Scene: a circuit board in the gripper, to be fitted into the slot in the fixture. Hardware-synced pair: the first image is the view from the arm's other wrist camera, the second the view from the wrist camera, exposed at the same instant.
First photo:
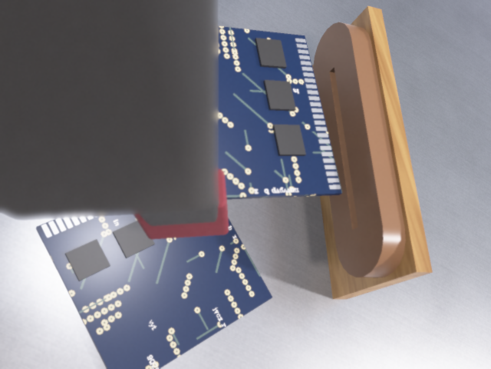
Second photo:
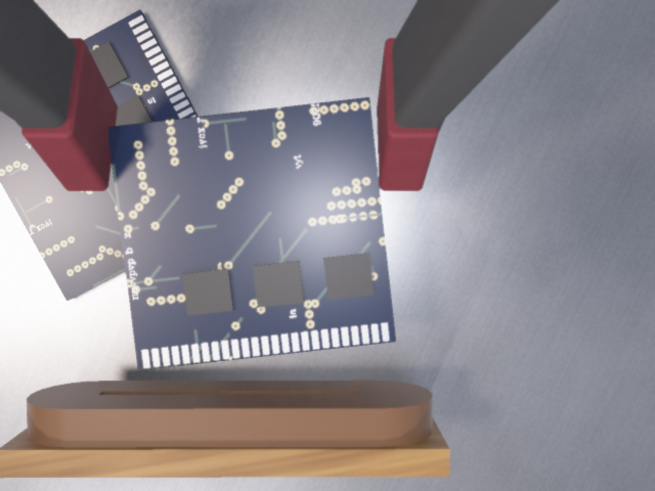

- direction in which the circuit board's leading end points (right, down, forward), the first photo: [0.90, -0.03, 0.43]
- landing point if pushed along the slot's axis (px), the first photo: x=345, y=115
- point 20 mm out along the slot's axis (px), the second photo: x=229, y=296
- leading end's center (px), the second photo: x=267, y=355
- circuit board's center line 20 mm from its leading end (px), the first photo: x=262, y=109
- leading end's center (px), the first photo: x=321, y=111
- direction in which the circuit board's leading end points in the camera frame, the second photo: [0.11, 0.99, 0.05]

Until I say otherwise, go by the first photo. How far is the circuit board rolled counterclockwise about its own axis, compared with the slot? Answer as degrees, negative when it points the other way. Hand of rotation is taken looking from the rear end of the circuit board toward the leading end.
0

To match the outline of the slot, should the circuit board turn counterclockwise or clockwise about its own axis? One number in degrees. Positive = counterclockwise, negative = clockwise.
0

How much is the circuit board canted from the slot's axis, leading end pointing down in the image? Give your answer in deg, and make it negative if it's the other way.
-6

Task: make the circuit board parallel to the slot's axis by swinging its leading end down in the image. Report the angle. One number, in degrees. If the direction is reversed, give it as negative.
+6
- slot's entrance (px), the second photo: x=229, y=392

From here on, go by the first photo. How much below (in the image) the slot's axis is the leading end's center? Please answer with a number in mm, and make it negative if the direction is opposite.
-8.7

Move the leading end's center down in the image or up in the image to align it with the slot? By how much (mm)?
down, 8.7 mm
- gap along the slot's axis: 8.4 mm
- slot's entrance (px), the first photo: x=342, y=144
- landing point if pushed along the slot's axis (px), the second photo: x=267, y=397

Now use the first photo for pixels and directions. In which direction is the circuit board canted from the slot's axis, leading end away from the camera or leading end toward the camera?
away

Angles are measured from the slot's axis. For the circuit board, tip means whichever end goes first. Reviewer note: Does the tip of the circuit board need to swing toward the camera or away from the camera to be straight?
The tip needs to swing 3° toward the camera.
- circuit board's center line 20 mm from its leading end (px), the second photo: x=255, y=256

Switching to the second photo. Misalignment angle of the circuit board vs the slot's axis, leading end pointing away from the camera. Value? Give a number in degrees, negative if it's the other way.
-1
